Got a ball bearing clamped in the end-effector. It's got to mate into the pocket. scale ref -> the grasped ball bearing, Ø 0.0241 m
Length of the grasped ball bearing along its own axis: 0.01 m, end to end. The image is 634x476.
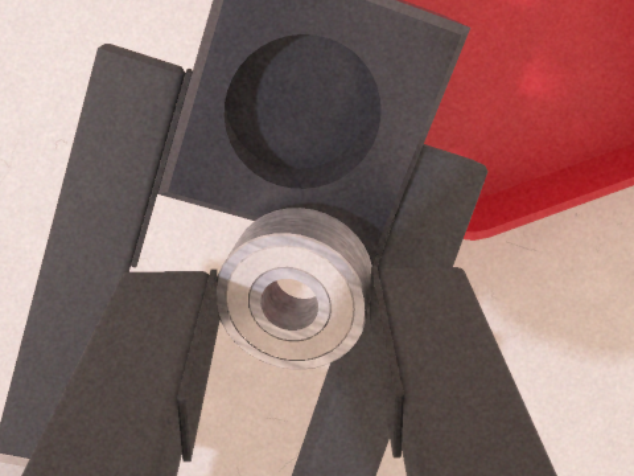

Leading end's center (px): [301, 274]
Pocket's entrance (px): [303, 114]
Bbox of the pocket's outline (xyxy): [224, 34, 380, 188]
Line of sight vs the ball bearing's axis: 29.3 degrees
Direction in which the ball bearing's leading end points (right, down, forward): [0.15, -0.39, 0.91]
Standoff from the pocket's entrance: 3.3 mm
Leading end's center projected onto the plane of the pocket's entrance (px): [299, 266]

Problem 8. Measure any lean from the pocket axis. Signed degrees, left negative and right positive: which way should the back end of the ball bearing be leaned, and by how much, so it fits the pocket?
+15.2°

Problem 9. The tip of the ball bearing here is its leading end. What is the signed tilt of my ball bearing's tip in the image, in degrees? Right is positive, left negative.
15.2°

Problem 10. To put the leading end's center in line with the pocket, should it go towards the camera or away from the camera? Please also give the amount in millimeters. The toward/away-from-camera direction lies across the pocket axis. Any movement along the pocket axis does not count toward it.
Towards, 25.7 mm

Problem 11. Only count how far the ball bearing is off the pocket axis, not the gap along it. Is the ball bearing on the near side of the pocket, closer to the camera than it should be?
No
